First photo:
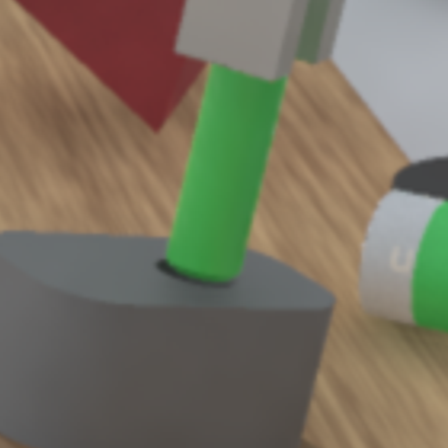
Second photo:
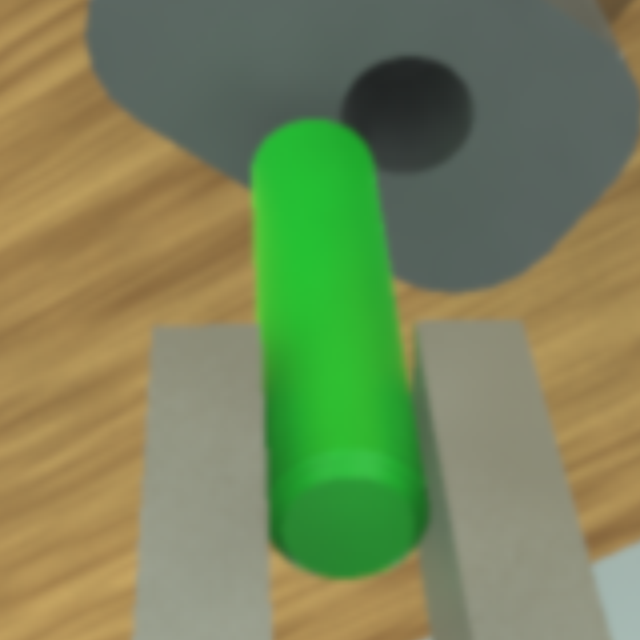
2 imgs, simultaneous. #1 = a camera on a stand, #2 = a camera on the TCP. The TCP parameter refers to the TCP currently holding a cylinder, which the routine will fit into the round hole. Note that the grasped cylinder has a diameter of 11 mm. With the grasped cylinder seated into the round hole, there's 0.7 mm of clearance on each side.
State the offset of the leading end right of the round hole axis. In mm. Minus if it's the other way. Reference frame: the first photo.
+0.6
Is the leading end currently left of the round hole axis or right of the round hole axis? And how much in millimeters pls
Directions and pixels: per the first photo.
right, 0.6 mm
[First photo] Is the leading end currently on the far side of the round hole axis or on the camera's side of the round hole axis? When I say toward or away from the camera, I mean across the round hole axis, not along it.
camera's side
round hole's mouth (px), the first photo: (196, 273)
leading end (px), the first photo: (201, 271)
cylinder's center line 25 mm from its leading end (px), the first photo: (240, 107)
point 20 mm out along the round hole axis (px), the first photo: (227, 144)
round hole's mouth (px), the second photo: (407, 116)
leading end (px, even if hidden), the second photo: (312, 166)
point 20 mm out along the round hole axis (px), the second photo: (433, 238)
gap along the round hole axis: 3.0 mm
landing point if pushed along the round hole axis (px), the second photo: (310, 149)
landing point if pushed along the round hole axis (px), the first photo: (196, 290)
